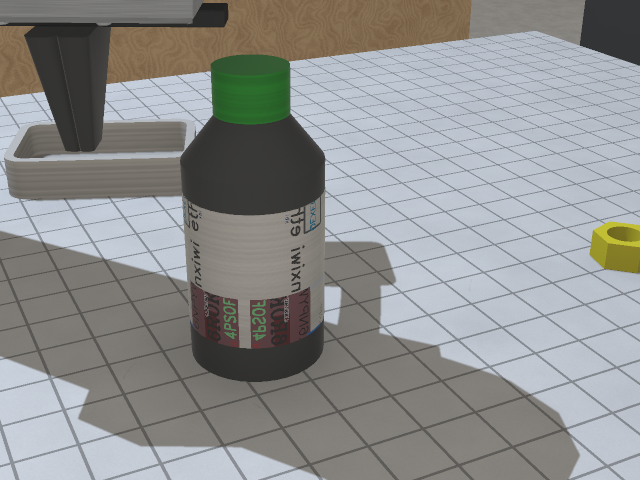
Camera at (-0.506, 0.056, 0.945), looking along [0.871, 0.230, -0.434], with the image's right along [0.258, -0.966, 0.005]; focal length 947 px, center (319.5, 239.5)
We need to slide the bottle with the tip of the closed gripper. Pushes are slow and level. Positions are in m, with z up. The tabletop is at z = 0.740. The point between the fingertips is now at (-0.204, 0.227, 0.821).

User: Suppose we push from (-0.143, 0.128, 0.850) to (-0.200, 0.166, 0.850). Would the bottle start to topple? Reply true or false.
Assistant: true
